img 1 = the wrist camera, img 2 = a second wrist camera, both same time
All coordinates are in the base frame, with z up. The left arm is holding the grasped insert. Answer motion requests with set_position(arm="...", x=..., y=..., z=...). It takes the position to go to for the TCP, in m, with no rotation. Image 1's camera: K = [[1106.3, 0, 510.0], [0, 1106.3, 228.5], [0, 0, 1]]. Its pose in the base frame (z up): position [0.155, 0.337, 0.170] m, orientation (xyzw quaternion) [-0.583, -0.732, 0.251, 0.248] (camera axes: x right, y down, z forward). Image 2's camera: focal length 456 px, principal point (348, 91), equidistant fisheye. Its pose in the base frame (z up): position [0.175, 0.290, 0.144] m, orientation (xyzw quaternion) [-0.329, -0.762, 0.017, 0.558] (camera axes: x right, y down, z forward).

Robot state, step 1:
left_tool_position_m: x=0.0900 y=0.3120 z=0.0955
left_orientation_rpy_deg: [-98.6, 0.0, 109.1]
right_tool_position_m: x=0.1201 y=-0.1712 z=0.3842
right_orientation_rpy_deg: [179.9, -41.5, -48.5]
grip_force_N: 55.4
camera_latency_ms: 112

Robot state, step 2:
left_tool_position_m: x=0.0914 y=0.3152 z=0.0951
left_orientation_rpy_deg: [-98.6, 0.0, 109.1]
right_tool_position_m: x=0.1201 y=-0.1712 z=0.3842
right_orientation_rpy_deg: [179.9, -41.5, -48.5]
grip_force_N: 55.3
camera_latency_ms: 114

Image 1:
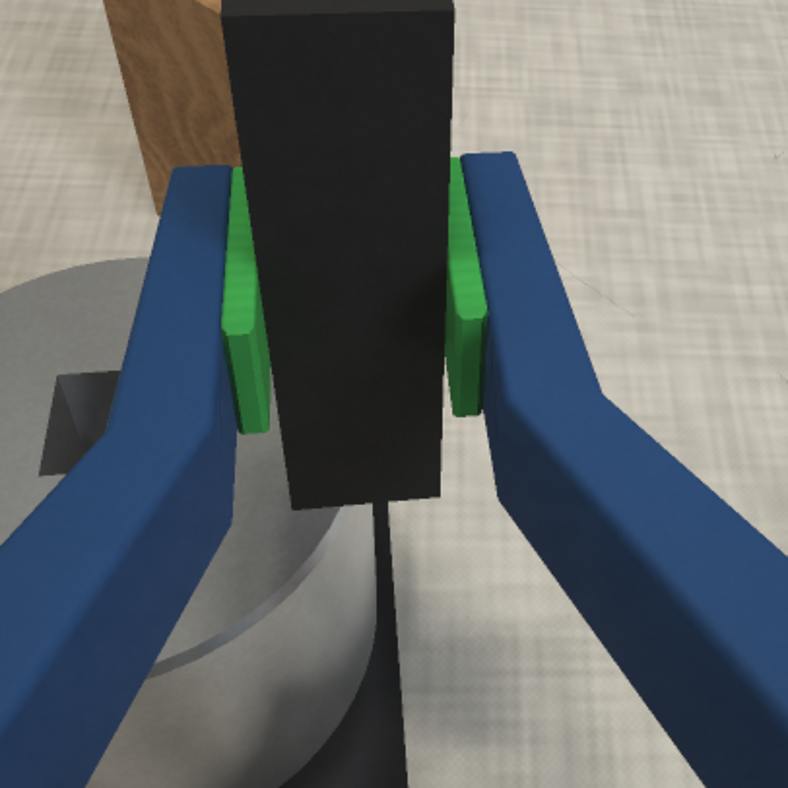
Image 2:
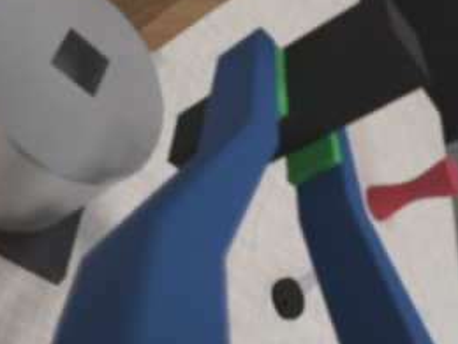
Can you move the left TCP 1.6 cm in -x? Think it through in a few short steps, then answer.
Now at x=0.0914 y=0.3152 z=0.0951
Move by x=-0.0160 y=0.0000 z=0.0000
x: 0.0914 - 0.0160 = 0.0754
y: 0.3152 + 0.0000 = 0.3152
z: 0.0951 + 0.0000 = 0.0951
Final answer: set_position(arm="left", x=0.0754, y=0.3152, z=0.0951)

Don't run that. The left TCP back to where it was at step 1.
set_position(arm="left", x=0.0900, y=0.3120, z=0.0955)

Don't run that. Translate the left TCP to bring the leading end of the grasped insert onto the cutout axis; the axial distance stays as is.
set_position(arm="left", x=0.0836, y=0.2804, z=0.0937)
